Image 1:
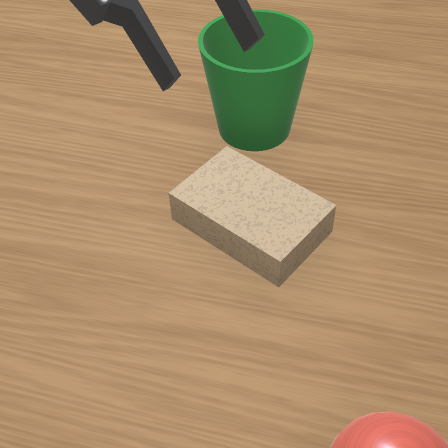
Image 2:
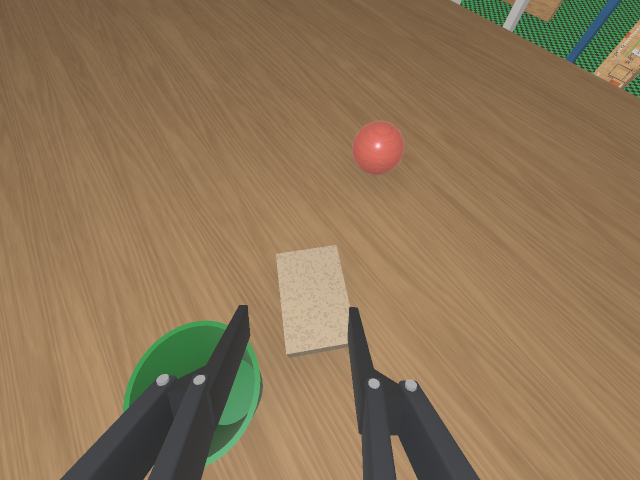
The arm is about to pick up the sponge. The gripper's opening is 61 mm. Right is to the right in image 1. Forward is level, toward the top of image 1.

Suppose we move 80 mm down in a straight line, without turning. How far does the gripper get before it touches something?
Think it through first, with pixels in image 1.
Path of the gripper's tip: (214, 62) to (218, 157)
Height above the table: 111 mm to 31 mm
After 21 mm, a finger hits the cup at (247, 71).
Answer: About 21 mm
